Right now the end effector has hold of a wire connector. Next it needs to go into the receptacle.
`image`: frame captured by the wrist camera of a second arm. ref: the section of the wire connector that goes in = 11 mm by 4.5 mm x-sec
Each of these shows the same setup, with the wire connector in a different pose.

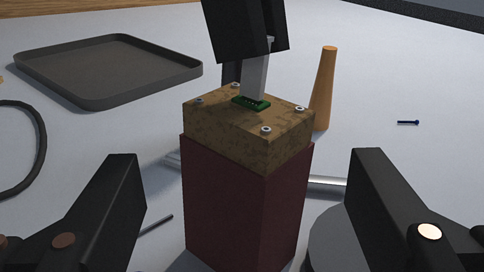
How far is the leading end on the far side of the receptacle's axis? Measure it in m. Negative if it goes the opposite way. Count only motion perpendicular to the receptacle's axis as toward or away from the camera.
0.0000

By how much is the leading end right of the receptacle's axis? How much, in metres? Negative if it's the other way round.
0.0000

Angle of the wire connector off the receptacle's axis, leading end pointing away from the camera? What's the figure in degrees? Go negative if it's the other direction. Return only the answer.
-4

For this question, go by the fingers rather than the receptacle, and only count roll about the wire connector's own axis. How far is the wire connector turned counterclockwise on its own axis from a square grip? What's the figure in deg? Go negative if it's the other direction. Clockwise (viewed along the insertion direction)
+3

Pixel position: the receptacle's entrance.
(251, 100)

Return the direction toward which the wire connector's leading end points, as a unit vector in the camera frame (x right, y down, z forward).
[-0.10, 0.88, 0.46]

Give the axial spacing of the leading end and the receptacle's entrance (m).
0.0016

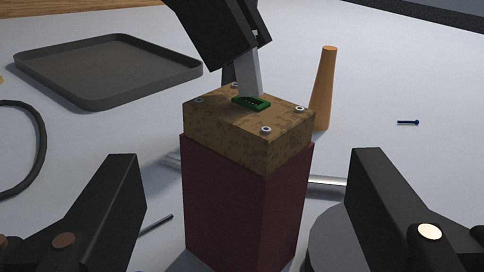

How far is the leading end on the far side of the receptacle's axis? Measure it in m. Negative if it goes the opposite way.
0.0000

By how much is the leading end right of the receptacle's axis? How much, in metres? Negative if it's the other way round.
0.0000

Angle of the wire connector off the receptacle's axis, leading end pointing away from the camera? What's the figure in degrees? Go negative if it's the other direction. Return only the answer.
-13

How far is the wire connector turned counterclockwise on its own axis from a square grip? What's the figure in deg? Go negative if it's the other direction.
-8

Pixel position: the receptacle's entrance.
(251, 100)

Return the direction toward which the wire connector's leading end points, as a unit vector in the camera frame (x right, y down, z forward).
[0.15, 0.94, 0.30]

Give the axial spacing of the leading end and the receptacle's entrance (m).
0.0021

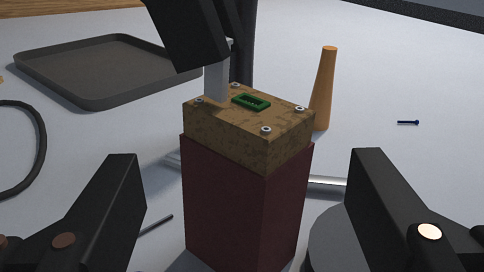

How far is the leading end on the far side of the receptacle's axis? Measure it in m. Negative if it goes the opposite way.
-0.0018

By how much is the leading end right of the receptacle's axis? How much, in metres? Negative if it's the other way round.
-0.0163

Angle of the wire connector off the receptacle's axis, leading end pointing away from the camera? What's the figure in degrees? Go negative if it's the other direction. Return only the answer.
+1

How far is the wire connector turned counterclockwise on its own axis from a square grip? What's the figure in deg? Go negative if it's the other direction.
-16

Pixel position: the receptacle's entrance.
(251, 100)

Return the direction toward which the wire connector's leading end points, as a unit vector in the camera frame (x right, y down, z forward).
[-0.08, 0.84, 0.54]

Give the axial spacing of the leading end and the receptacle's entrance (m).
0.0011

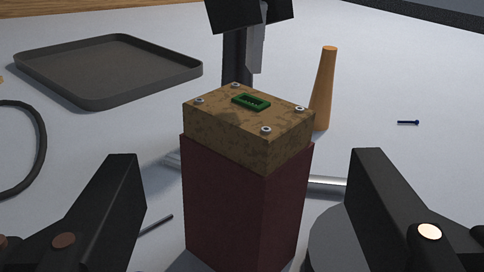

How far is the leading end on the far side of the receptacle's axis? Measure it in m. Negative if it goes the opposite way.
0.0000

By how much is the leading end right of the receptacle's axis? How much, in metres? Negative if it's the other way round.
0.0000

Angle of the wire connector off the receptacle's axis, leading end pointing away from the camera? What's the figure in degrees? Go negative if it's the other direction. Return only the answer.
0

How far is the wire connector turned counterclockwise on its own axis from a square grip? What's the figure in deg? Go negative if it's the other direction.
-26

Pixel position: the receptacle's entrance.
(251, 100)

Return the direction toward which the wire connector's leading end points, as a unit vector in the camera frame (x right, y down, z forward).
[-0.04, 0.85, 0.52]

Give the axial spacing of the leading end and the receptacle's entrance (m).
0.0149

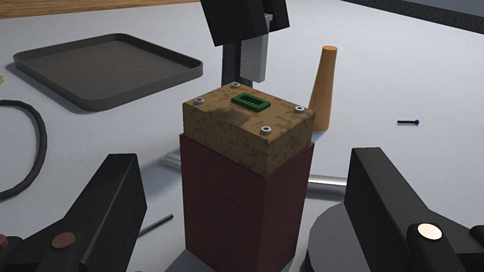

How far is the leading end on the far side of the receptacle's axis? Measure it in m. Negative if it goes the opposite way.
0.0000

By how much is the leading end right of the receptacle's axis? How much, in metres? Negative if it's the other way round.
0.0000

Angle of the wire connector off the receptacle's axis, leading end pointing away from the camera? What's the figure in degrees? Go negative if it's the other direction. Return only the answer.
0

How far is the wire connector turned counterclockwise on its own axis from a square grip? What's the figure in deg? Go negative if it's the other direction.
0

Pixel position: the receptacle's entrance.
(251, 100)

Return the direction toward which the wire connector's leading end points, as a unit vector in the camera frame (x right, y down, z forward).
[-0.04, 0.85, 0.52]

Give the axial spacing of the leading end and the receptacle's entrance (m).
0.0105

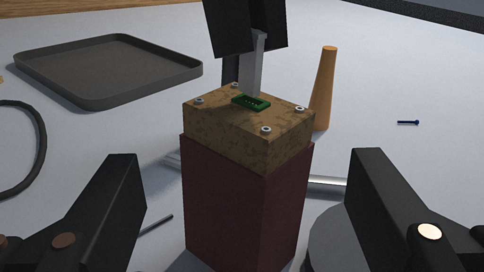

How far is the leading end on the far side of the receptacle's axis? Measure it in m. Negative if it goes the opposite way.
+0.0010

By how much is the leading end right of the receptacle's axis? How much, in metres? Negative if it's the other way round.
-0.0013

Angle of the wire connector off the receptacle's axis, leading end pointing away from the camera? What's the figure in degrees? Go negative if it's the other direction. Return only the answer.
-1

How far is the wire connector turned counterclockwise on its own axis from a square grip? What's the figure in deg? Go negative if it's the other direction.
+13

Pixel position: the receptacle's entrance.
(251, 100)

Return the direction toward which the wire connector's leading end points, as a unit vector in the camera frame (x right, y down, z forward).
[-0.05, 0.86, 0.51]

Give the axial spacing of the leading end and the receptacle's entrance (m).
0.0030

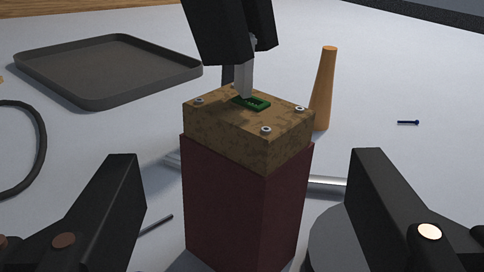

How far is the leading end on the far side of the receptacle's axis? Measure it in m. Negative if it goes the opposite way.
+0.0039

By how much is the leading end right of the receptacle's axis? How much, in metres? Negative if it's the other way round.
-0.0042

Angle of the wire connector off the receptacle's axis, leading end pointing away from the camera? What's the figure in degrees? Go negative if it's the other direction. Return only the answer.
+7

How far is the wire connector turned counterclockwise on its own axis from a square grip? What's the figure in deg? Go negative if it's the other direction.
-26

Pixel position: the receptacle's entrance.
(251, 100)

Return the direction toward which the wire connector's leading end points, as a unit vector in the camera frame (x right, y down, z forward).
[-0.04, 0.78, 0.62]

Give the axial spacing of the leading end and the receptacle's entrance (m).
0.0018

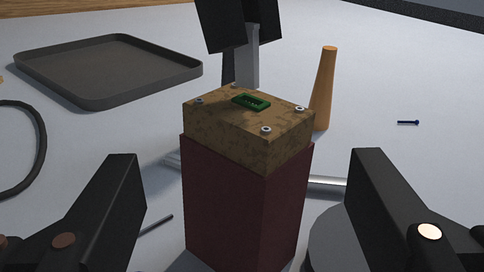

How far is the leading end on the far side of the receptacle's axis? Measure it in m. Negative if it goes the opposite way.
+0.0033

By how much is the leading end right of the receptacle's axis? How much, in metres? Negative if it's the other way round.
-0.0021

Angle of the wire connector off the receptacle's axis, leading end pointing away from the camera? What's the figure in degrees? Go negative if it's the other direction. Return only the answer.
-6

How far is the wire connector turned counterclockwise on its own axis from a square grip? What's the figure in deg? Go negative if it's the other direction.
+22

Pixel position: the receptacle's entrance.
(251, 100)

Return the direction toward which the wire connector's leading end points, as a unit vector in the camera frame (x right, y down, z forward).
[0.03, 0.91, 0.42]

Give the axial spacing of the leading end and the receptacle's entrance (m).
0.0049
